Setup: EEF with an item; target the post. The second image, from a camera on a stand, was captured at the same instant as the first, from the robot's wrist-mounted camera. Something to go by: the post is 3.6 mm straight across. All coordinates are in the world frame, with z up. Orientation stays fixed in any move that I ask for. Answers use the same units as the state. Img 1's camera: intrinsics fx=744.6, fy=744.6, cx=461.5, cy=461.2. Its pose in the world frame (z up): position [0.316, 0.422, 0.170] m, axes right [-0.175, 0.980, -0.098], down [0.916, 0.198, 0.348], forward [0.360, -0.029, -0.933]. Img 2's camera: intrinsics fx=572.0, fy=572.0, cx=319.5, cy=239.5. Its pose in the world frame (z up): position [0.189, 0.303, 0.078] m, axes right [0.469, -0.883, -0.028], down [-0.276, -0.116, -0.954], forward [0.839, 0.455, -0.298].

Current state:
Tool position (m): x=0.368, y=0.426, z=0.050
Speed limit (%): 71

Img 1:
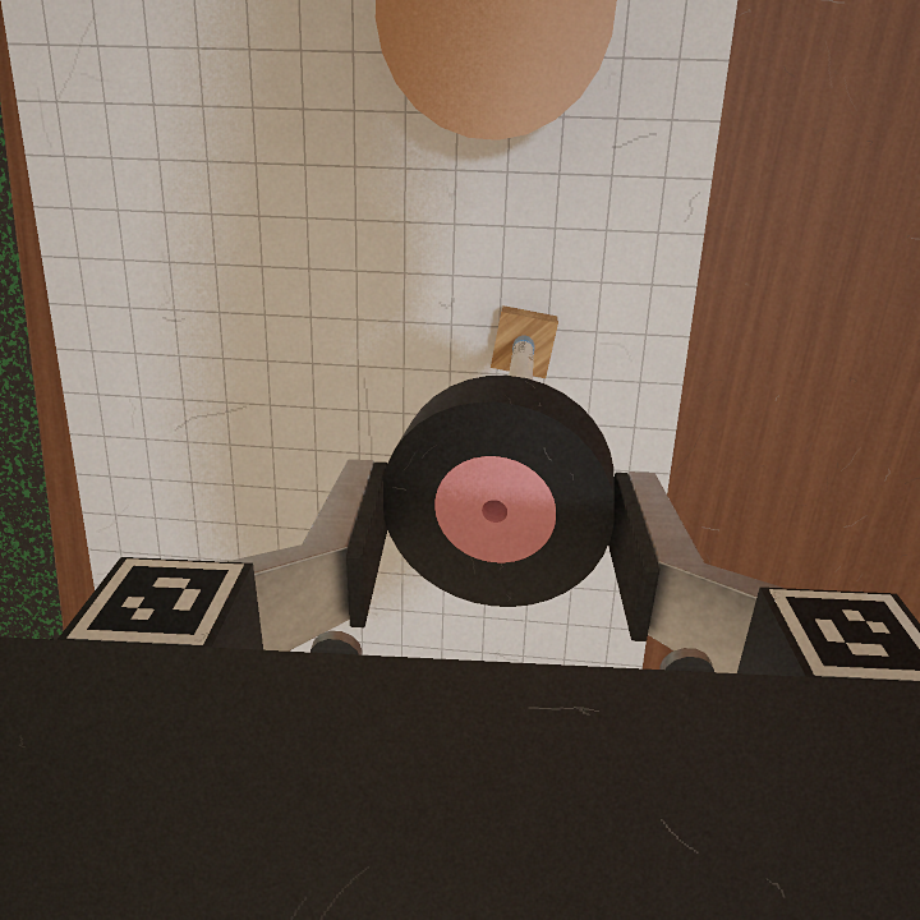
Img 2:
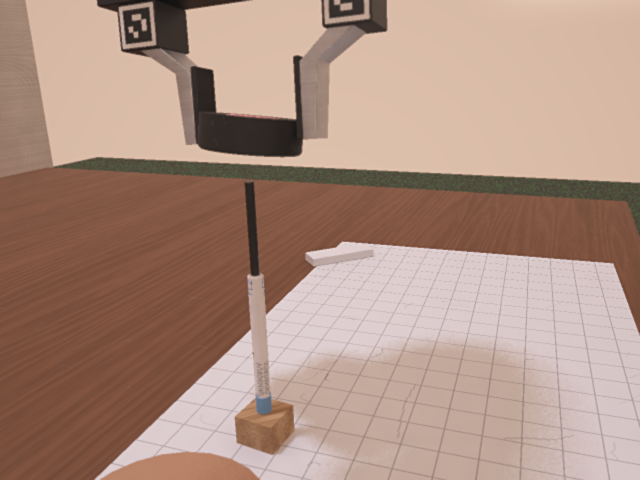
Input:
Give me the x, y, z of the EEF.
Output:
x=0.368, y=0.426, z=0.050
